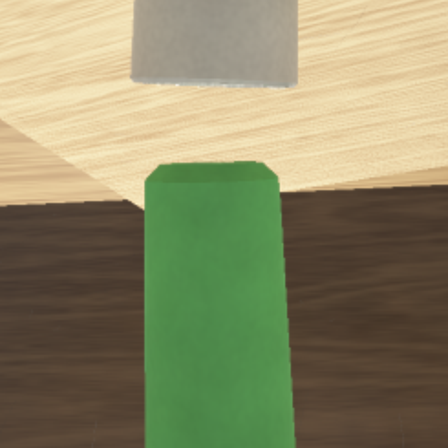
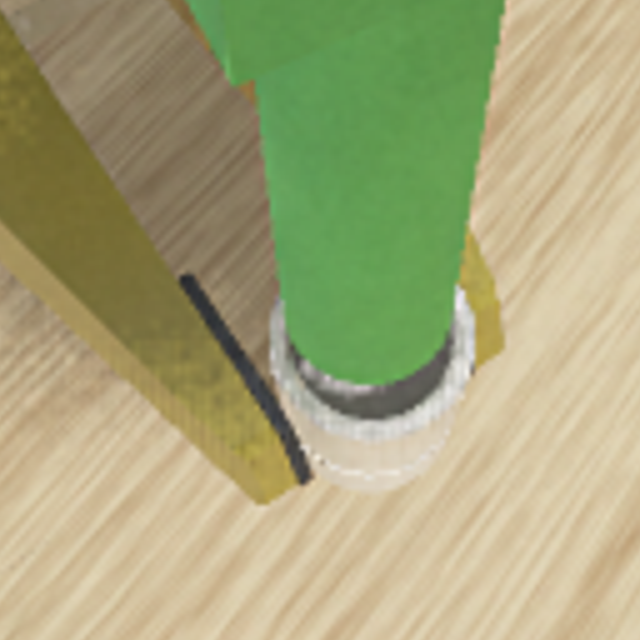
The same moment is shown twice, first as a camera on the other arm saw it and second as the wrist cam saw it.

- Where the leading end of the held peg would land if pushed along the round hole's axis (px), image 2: (367, 330)
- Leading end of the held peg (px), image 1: (210, 162)
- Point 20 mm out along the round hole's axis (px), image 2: (374, 279)
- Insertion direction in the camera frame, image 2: [0.02, 0.37, 0.93]
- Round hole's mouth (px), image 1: (213, 85)
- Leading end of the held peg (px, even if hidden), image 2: (367, 308)
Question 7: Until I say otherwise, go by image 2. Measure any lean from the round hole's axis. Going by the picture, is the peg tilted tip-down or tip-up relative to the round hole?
tip-down
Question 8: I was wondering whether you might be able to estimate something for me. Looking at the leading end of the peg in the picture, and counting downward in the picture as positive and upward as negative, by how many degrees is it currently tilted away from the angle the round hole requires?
+5.9°
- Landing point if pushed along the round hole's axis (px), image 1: (212, 85)
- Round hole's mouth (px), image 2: (371, 336)
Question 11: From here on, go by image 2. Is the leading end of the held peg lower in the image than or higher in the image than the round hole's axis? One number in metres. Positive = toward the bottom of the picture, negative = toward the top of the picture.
-0.0005
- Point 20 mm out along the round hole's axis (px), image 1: (208, 275)
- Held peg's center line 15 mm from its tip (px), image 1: (215, 316)
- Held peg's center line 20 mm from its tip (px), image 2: (369, 216)
